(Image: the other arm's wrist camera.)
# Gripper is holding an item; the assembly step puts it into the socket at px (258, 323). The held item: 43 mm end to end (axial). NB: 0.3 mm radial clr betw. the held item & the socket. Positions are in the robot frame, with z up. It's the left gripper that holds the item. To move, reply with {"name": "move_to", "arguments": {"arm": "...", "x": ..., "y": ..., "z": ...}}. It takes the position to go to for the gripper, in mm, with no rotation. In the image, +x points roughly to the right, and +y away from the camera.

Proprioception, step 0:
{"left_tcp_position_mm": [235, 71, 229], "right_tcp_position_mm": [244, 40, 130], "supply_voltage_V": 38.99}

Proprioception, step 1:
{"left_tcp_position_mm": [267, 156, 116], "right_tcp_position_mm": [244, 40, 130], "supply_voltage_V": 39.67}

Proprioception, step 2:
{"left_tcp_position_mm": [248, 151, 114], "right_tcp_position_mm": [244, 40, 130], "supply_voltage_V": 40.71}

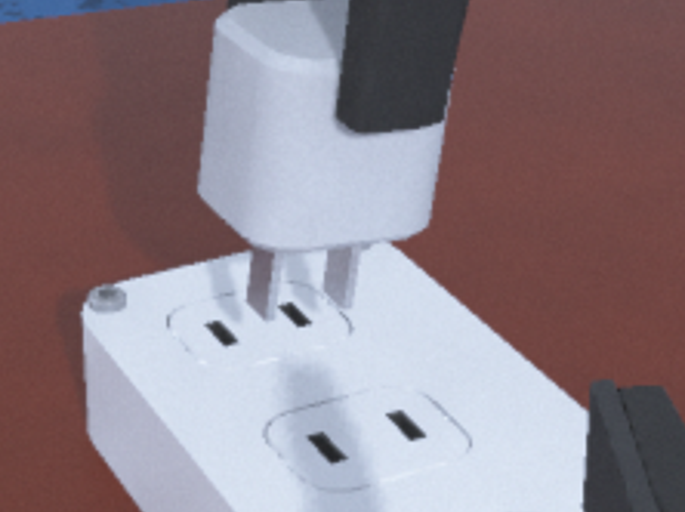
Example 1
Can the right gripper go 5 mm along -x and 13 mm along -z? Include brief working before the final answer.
Now at [244, 40, 130]
Move by [-5, 0, -13]
x: 244 - 5 = 239
y: 40 + 0 = 40
z: 130 - 13 = 117
=> {"name": "move_to", "arguments": {"arm": "right", "x": 239, "y": 40, "z": 117}}
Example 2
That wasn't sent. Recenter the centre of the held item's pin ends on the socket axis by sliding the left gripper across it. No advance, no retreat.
{"name": "move_to", "arguments": {"arm": "left", "x": 241, "y": 167, "z": 114}}
